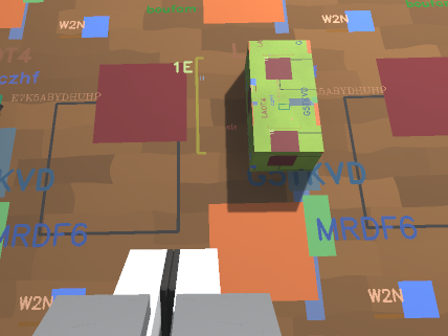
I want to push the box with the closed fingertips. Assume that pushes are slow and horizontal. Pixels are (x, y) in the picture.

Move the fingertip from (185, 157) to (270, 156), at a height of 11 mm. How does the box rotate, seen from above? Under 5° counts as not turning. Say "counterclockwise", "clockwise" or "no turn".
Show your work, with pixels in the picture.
In the picture, it goes mostly right.
The center of mass is at (279, 105). Projected to the push's height, it's at (278, 109).
The push's line passes below the center of mass.
Pushing right, below the center of mass, turns it counterclockwise.
Answer: counterclockwise
